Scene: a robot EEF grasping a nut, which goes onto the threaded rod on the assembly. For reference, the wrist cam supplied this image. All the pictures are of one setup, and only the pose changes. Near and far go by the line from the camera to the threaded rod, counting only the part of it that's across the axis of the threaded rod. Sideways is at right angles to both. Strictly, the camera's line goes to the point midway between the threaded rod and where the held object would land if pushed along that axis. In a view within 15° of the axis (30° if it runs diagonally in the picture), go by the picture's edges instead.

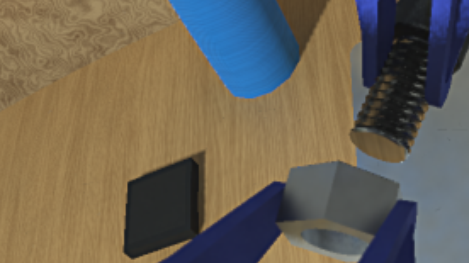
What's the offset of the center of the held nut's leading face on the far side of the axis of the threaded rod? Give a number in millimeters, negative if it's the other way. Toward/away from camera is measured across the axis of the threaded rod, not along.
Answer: -2
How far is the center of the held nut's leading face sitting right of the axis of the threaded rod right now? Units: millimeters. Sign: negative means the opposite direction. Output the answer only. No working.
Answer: -2
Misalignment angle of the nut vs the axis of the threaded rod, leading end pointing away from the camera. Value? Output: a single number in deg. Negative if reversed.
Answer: 4

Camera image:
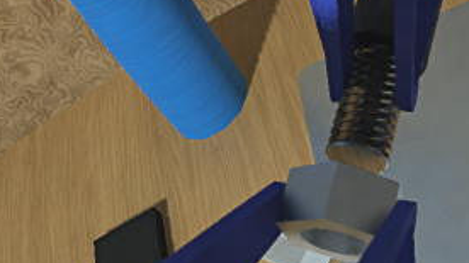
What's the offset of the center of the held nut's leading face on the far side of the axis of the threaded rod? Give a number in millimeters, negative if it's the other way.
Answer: 0
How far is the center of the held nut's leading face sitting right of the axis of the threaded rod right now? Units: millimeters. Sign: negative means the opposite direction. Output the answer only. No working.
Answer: 0
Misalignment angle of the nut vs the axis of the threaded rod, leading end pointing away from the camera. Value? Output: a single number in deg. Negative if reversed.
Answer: 0

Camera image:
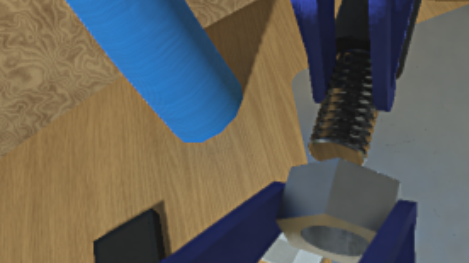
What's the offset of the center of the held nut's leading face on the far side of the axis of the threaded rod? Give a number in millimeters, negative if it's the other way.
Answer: -11
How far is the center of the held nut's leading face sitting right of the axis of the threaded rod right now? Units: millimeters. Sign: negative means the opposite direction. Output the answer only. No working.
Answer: 5
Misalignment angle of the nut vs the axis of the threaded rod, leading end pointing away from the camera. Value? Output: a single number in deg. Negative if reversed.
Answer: 3

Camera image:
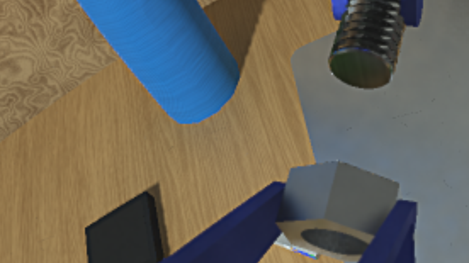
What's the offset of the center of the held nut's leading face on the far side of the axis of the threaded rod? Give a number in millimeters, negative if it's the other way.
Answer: 14
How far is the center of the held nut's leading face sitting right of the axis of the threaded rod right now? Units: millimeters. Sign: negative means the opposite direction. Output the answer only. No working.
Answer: 4
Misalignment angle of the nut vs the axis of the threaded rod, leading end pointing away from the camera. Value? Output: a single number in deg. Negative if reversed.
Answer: -1

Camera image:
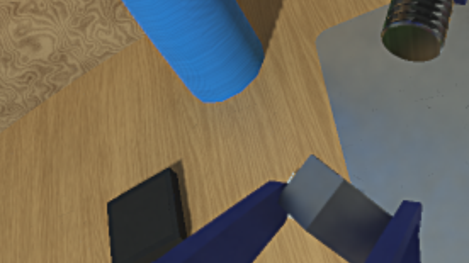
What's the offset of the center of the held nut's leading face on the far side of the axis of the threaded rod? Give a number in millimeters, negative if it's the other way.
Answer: 11
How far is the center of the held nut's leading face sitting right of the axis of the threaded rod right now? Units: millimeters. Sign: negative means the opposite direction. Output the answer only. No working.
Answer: -3
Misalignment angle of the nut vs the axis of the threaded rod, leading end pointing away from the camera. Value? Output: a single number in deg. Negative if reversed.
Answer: -21

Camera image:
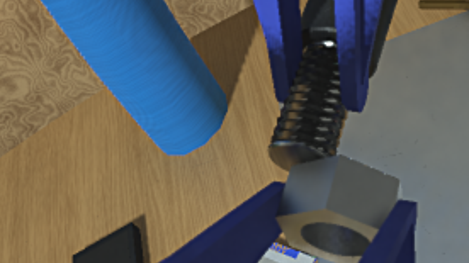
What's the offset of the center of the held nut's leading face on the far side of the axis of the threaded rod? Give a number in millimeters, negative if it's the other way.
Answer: 4
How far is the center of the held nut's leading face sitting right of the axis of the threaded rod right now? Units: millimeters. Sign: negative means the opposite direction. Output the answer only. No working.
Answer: 13
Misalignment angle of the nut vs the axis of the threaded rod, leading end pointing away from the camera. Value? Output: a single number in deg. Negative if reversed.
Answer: 4

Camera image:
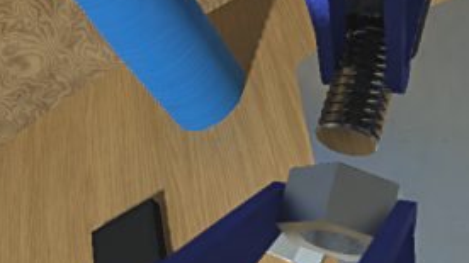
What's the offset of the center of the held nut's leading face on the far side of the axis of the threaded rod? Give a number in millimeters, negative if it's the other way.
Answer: 2
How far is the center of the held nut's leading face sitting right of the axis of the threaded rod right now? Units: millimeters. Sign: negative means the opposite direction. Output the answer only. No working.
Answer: 3
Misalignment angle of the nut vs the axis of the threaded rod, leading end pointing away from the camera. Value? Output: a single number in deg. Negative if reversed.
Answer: -1

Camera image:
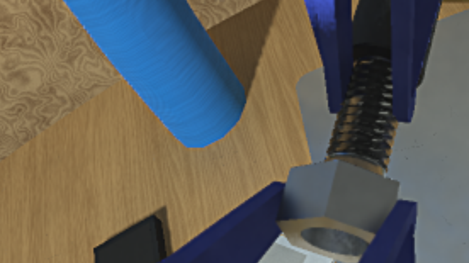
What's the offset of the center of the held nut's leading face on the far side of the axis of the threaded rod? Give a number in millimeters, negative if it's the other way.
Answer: -3
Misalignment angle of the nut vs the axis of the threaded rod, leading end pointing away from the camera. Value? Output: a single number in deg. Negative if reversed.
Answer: 1
